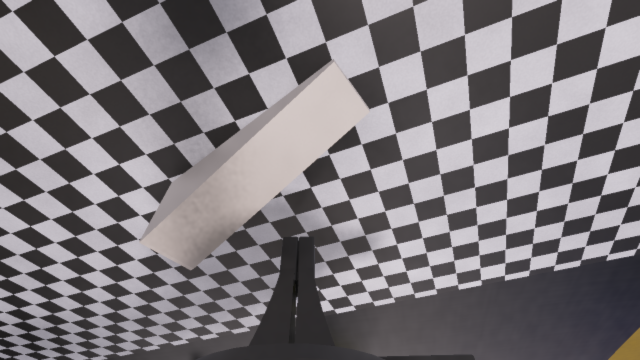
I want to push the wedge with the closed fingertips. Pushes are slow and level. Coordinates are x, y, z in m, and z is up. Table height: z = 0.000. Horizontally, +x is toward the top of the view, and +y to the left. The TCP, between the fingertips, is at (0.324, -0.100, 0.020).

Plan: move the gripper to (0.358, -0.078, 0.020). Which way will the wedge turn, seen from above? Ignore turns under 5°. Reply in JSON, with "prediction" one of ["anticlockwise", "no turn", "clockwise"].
{"prediction": "anticlockwise"}

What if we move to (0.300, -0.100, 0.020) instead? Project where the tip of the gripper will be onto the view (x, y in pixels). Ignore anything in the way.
(300, 273)

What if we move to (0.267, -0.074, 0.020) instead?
(259, 305)
